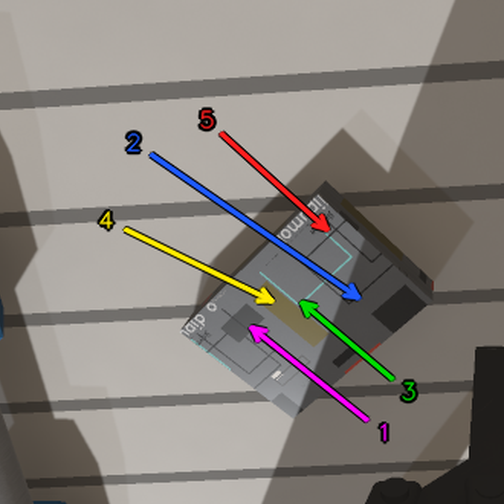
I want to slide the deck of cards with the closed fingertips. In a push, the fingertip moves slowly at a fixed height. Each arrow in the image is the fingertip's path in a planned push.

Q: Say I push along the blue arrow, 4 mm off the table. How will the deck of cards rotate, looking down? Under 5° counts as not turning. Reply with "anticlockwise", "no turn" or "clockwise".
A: clockwise
